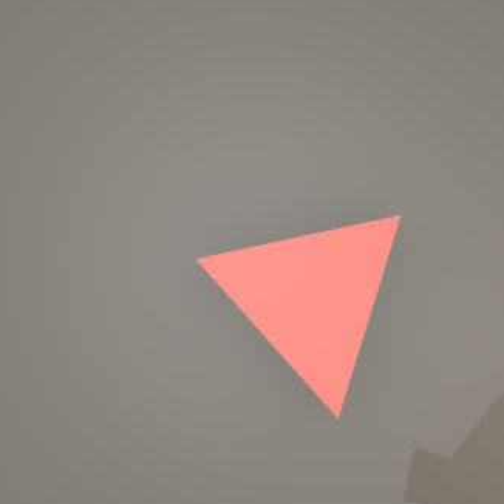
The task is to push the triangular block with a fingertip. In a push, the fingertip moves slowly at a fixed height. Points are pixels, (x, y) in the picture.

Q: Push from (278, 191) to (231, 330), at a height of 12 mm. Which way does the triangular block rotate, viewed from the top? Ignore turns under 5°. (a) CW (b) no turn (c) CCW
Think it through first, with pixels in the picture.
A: In the picture, it goes mostly down.
The center of mass is at (310, 297).
The push's line passes left of the center of mass.
Pushing down, left of the center of mass, turns it counterclockwise.
Answer: c
